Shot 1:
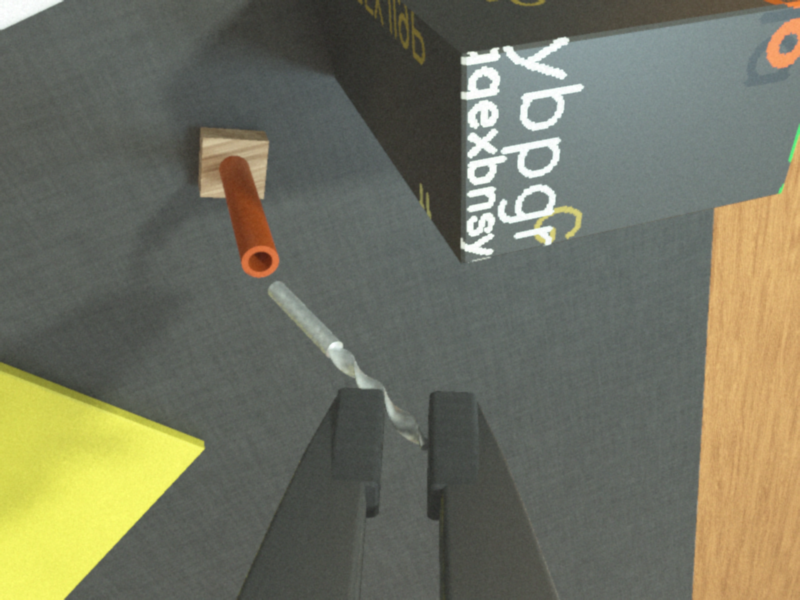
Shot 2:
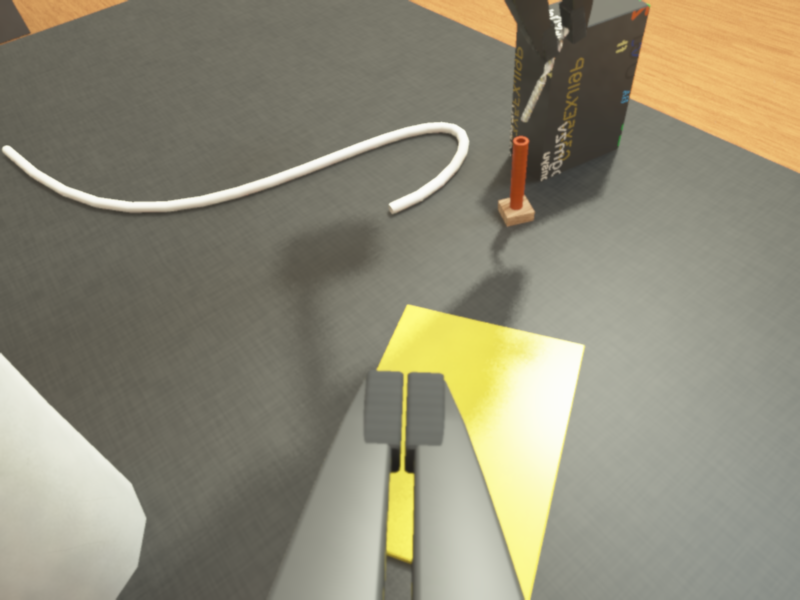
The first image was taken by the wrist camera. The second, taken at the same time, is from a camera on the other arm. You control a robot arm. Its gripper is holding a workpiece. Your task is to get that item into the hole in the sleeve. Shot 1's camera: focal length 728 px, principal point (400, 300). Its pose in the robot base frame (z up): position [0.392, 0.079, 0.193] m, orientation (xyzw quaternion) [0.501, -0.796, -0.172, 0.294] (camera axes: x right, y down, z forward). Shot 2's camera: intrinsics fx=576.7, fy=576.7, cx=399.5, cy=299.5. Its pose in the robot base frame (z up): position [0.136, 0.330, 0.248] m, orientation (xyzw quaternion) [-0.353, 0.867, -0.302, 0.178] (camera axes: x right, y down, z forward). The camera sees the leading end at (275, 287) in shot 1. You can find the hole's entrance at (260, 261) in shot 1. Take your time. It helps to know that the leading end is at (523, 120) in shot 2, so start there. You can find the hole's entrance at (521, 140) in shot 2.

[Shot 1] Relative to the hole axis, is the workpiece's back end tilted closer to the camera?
no
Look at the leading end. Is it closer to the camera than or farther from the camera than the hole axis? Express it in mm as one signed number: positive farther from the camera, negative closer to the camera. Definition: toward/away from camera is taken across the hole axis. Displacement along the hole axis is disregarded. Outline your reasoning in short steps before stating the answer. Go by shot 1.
Shot 1: leading end at (275, 287), hole at (260, 261)
Shot 2: leading end at (523, 120), hole at (521, 140)
Let g be the gap along the axis, d the offset away from shot 1's camera, and s the offset to the right in shot 1
s ≈ 1.5 mm
In shot 1 it looks 6.1 mm out along the axis: 0.55 g + 0.84 d - 0.01 s = 6.1
In shot 2 it looks 10.7 mm out along the axis: 0.83 g - 0.42 d + 0.37 s = 10.7
Solving: g = 11.9 mm, d = -0.5 mm
Answer: -0.5
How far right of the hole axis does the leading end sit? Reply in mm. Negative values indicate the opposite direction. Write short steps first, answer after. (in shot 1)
Leading end at (275, 287), hole at (260, 261)
Gap along the axis ≈ 12.0 mm
Pushed straight in, it lands at (266, 258)
Its miss has a component of 6.6 px right
Scale that way ≈ 4.55 px/mm
Offset = 6.6 / 4.55 = 1.5 mm
Answer: +1.5
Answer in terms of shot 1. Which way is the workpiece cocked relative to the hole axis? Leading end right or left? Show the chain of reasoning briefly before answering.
Leading end at (275, 287)
50 mm back along its center line: (424, 443)
If it were straight, that would be at (327, 464)
The difference has a component of 102.2 px right
At about 6.13 px/mm, that's 102.2 / 6.13 = 16.7 mm
Its back end leans asin(16.7 / 50) = 20° that way, so its leading end points left
Answer: left
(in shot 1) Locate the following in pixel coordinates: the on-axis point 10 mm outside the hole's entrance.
(267, 286)
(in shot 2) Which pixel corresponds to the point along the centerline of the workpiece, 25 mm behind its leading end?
(543, 77)
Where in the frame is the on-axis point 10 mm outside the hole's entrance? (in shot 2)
(522, 125)
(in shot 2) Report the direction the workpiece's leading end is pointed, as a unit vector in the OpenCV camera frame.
[-0.26, 0.68, 0.69]
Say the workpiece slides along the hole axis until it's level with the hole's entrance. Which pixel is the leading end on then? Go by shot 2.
(522, 139)
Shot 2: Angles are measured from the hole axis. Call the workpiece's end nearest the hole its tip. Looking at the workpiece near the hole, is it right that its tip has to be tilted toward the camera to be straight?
No
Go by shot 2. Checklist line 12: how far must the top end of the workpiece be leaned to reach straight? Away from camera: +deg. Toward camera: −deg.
-8°
